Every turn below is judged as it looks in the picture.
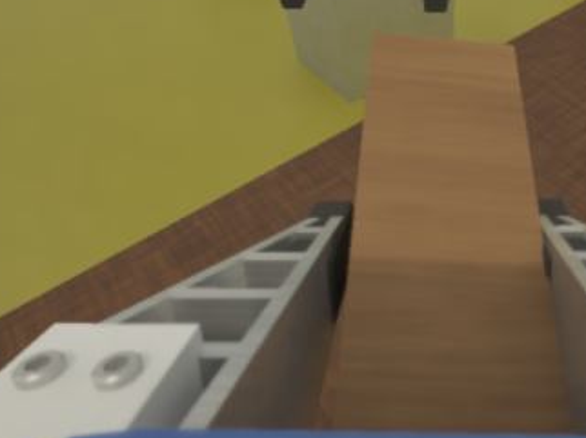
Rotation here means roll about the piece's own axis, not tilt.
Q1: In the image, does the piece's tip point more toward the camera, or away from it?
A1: away

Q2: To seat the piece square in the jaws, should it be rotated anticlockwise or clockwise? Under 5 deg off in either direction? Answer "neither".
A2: anticlockwise

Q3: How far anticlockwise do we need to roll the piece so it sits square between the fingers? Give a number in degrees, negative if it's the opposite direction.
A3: 9
